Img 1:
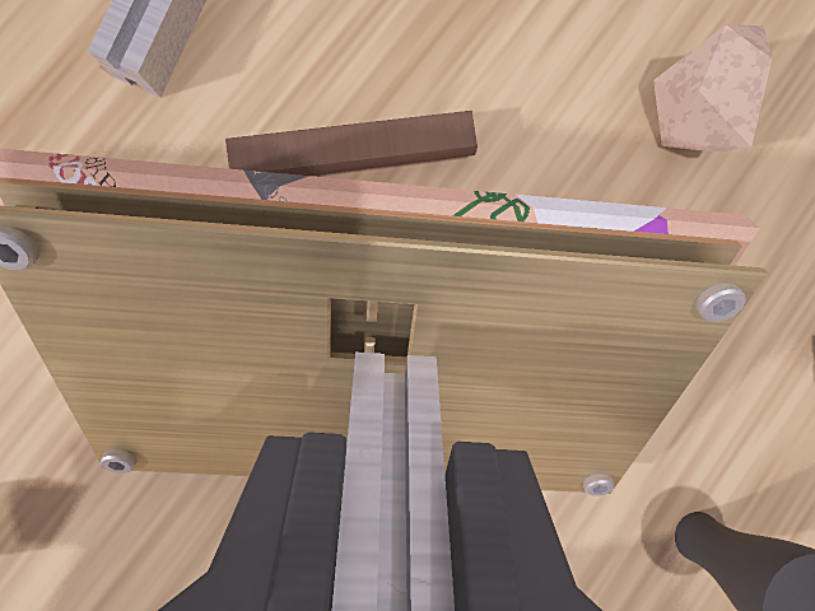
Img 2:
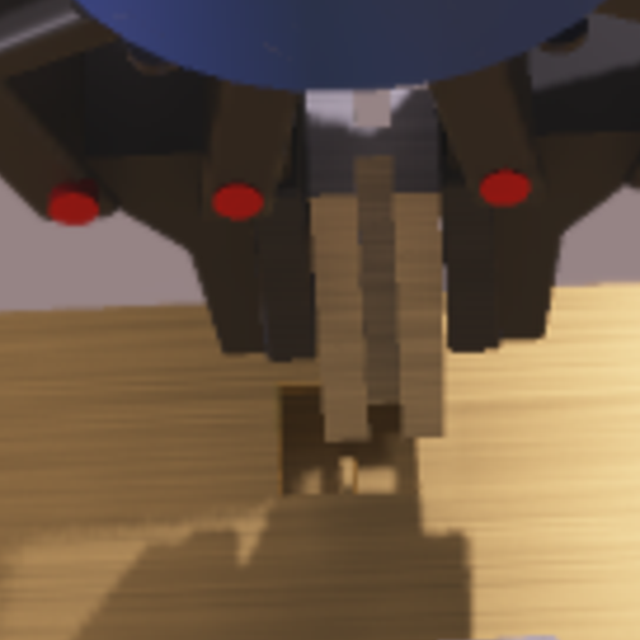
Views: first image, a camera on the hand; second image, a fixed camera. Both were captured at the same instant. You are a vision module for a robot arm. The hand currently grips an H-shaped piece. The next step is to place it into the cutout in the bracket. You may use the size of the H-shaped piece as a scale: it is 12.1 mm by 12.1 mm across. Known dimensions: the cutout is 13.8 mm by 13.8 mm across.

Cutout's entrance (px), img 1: (370, 334)
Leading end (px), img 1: (392, 380)
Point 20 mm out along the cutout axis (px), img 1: (362, 433)
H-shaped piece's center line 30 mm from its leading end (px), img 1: (389, 590)
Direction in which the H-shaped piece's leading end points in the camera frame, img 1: [-0.01, -0.67, 0.74]
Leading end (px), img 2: (383, 389)
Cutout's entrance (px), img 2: (347, 435)
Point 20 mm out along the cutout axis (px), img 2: (338, 315)
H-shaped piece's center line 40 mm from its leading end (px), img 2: (373, 142)
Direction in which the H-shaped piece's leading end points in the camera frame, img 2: [0.03, 0.47, 0.88]
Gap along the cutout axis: 0.0090 m
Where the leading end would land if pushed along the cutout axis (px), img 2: (387, 442)
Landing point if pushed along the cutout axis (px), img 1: (393, 340)
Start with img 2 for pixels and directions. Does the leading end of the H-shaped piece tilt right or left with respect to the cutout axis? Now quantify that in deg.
0 degrees
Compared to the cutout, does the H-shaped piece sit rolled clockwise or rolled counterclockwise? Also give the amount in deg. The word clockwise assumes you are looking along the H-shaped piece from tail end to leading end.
0 degrees
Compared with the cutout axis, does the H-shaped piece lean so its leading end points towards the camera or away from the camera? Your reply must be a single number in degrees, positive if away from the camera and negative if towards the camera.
2
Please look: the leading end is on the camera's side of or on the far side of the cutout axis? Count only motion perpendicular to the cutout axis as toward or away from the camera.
Camera's side
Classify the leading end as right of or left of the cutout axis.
Right
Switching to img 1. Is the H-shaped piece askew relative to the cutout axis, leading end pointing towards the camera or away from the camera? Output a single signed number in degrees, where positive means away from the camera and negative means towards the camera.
-2
